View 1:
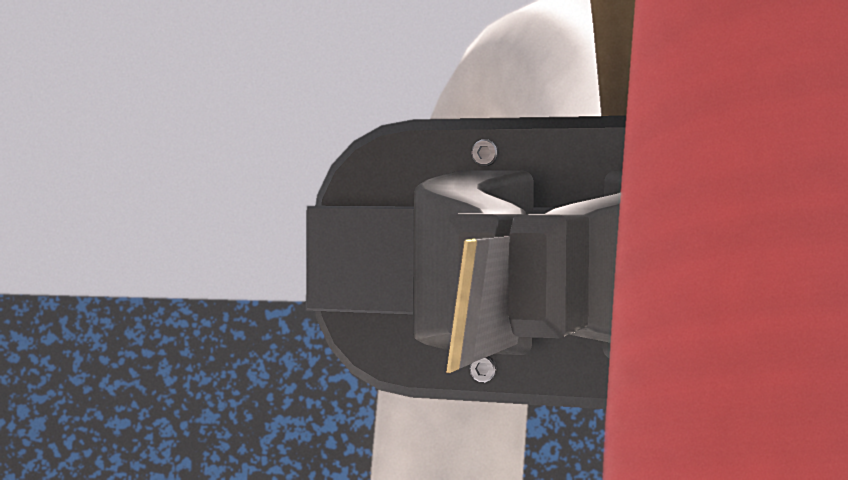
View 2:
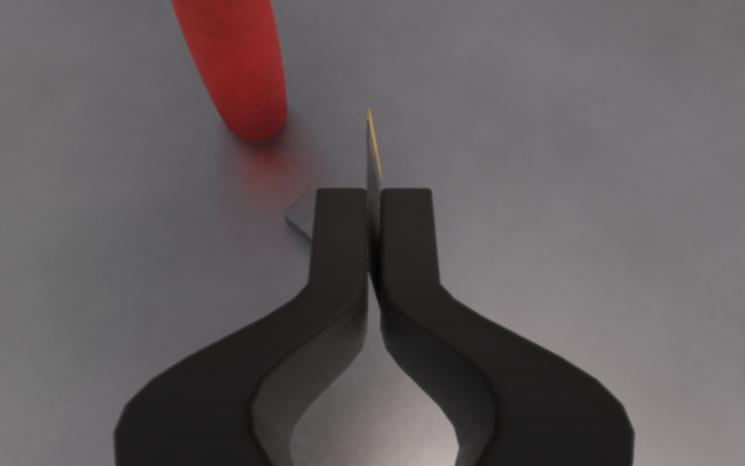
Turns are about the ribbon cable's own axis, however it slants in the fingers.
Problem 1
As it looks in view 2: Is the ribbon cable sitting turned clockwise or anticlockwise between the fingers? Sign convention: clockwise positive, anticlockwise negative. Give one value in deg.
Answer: -8

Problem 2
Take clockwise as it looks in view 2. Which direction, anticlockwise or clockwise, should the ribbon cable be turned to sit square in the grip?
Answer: Clockwise

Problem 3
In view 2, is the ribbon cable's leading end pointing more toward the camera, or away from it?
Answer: Away

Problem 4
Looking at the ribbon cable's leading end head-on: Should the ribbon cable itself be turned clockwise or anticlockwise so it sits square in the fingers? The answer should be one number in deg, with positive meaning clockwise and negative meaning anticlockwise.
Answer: -8

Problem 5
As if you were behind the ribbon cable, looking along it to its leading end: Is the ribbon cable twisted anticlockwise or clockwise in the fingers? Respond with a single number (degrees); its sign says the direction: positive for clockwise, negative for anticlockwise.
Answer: -8
